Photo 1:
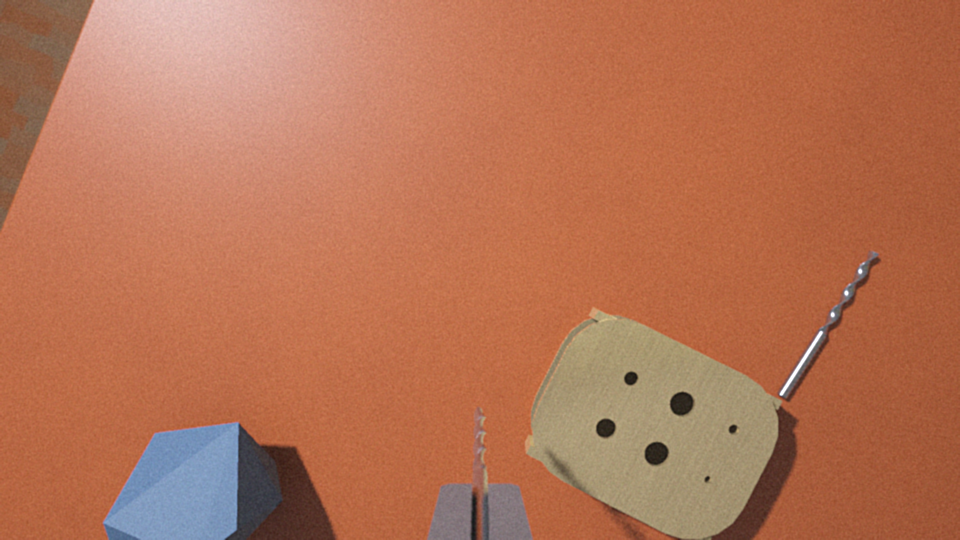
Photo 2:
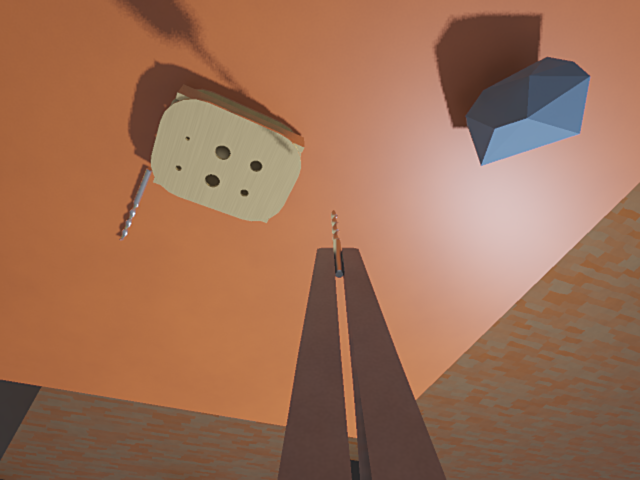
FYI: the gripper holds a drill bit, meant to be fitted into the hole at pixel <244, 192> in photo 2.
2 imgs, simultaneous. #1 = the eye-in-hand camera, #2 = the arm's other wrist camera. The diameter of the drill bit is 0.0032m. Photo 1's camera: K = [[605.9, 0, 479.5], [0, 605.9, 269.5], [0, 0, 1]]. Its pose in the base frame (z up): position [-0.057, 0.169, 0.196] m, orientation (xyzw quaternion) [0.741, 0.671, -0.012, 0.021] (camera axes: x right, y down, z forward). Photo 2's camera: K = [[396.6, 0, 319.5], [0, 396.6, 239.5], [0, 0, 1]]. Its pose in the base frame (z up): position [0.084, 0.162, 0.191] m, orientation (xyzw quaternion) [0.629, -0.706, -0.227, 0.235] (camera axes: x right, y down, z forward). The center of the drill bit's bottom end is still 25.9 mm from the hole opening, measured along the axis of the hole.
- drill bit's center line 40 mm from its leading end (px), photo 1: (479, 503)
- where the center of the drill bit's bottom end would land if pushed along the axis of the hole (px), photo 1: (483, 390)
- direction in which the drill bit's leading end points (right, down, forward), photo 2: [0.00, -0.45, 0.89]
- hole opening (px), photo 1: (631, 378)
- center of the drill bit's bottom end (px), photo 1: (479, 411)
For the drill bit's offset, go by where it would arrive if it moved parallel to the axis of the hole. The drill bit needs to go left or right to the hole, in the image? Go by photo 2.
Left
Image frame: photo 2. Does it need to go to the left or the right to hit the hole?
left
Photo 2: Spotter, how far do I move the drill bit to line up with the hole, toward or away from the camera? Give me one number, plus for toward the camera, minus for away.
-7.5 mm
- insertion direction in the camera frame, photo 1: [0.05, -0.02, 1.00]
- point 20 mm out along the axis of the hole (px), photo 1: (646, 393)
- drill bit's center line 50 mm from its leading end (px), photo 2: (338, 269)
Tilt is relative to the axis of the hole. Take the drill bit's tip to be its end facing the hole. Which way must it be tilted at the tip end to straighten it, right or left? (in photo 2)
left
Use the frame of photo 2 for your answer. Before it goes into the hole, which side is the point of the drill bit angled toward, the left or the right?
It's angled toward the right.
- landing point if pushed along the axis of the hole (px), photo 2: (330, 184)
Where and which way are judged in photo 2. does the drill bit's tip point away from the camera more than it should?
yes
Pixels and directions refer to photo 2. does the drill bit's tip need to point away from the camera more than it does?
no
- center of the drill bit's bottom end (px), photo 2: (334, 212)
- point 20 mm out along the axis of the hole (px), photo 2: (239, 215)
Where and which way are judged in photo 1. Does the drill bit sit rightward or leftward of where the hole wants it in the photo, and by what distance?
Leftward, 43.9 mm
